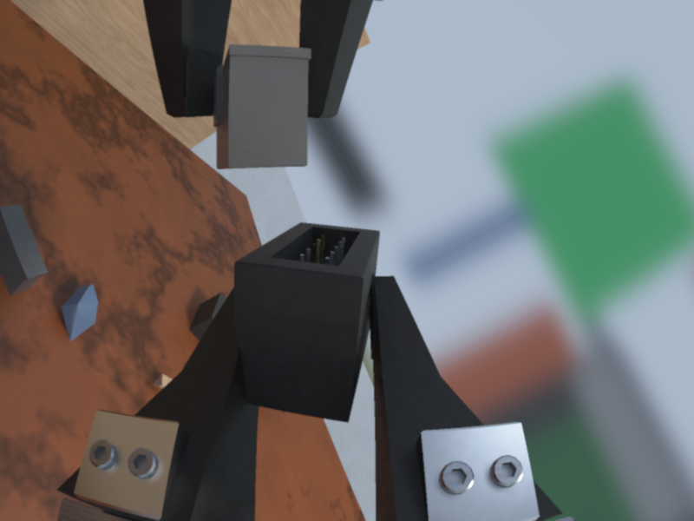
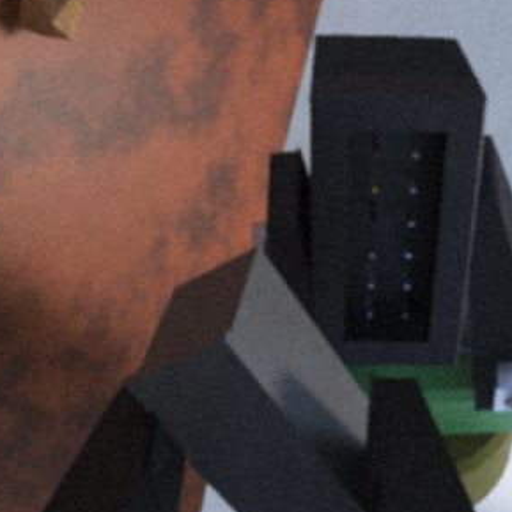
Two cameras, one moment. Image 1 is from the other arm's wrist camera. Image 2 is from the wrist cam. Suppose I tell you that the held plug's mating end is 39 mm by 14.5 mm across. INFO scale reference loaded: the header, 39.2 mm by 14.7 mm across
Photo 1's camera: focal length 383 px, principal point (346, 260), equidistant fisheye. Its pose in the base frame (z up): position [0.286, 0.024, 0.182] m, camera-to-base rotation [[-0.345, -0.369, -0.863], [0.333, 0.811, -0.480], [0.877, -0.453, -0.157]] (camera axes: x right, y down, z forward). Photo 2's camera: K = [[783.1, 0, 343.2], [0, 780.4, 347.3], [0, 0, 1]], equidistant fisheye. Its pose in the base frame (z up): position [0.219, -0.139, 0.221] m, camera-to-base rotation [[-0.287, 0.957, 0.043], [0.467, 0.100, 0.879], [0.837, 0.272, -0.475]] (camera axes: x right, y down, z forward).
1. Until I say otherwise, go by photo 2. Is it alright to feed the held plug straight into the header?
No. Tilt the held plug's tail end 4.4 degrees right, pivoting on its leading end. Roll it 30.7 degrees clockwise, as seen from its tail end. Shift the held plug 16 mm right and 10 mm towards the camera. Then slide it straight in.
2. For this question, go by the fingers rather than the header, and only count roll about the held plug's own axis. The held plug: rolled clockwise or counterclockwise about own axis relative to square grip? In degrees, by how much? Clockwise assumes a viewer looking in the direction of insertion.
counterclockwise, 30.7 degrees
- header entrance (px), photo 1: (323, 242)
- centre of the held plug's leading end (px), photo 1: (252, 167)
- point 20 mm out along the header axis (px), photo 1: (329, 162)
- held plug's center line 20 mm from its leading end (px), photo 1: (253, 82)
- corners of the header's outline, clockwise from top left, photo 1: (269, 257), (312, 226), (360, 231), (339, 266)
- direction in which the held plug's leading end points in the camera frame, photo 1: [-0.01, 0.97, 0.24]
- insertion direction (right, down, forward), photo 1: [-0.08, 0.96, 0.26]
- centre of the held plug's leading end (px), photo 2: (290, 365)
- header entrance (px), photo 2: (392, 244)
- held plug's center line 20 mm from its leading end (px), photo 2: (271, 461)
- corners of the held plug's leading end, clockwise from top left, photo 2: (174, 287), (258, 244), (394, 435), (316, 463)
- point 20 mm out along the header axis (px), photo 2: (400, 317)
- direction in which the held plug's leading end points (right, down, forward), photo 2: [0.07, -0.60, 0.79]
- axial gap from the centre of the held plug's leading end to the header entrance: 18 mm
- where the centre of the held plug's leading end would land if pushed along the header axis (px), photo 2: (295, 297)
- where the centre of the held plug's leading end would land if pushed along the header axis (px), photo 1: (249, 244)
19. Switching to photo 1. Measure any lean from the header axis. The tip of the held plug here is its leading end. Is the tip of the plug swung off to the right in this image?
Yes.
